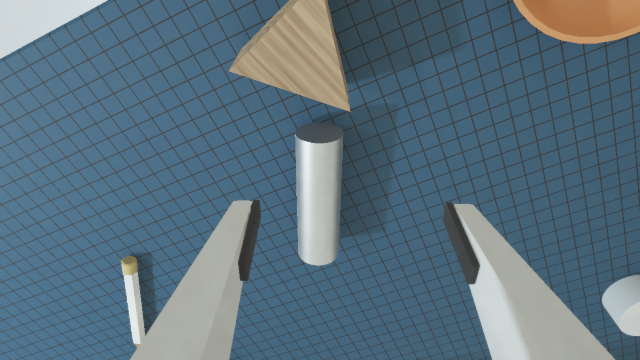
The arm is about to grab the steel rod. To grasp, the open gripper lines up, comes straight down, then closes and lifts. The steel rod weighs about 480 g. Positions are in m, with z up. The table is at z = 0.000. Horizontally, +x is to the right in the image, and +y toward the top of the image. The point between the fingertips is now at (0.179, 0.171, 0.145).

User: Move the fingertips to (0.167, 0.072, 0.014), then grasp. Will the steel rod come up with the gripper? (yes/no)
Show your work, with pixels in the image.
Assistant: Open fingertips: (277, 214) and (358, 216)
Their height above the table: 0.014 m
Way in: clear.
The fingers overlap it by 0.015 m from their tips.
Width at the pads: 0.028 m
Once gripped, the pads press on it about 5° from head-on.
Weight: about 480 g
Center of mass: (318, 197), 0.015 m horizontally from the middle of where it's gripped
The pads can hold that.
Answer: yes

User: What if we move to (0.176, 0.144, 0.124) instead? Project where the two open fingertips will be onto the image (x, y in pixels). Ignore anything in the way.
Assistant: (262, 233) and (409, 235)

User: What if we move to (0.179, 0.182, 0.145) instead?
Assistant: (256, 178) and (448, 181)
